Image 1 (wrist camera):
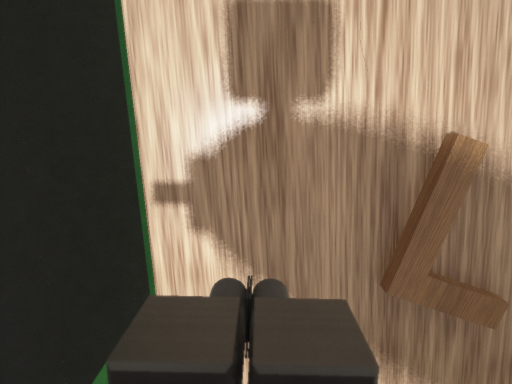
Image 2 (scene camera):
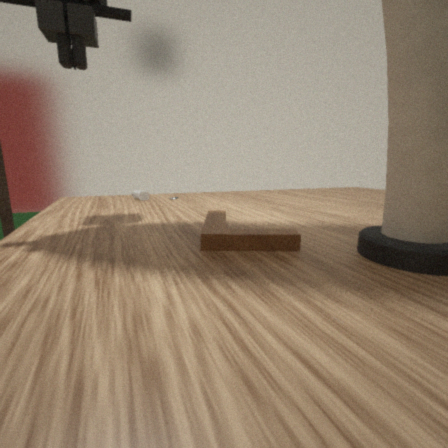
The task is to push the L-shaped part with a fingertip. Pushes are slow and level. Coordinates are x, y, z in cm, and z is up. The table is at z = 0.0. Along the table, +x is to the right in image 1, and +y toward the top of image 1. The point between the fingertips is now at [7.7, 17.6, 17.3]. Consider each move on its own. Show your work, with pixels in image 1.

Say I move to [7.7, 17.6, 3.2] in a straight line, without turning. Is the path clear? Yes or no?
Path of the gripper's tip: [249, 302] to [255, 203]
Height above the table: 17.3 cm to 3.2 cm
Nothing is in the way.
Answer: Yes

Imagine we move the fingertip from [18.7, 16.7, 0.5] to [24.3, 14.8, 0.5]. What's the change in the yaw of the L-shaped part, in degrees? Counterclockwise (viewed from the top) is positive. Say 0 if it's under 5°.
Center of mass: [439, 247]
Path: [394, 206] to [461, 230]
Looking along the push, its line passes 1.9 cm left of the center of mass.
Pushing on the left turns it clockwise.
Answer: -30

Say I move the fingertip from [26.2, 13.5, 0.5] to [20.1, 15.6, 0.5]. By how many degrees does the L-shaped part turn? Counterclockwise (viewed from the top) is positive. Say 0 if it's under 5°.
Center of mass: [439, 247]
Path: [484, 245] to [410, 220]
Looking along the push, its line passes 1.3 cm right of the center of mass.
Pushing on the right turns it counterclockwise.
Answer: 18

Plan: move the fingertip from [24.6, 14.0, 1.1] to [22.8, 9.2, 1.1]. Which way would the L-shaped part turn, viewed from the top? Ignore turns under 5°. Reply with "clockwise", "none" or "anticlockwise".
Center of mass: [439, 247]
Path: [469, 241] to [439, 298]
Looking along the push, its line passes 1.8 cm left of the center of mass.
Pushing on the left turns it clockwise.
Answer: clockwise

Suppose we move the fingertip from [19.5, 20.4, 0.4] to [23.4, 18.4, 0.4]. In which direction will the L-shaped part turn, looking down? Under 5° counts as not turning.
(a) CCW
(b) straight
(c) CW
Center of mass: [439, 247]
Path: [408, 161] to [455, 185]
Looking along the push, its line passes 4.9 cm left of the center of mass.
Pushing on the left turns it clockwise.
Answer: c
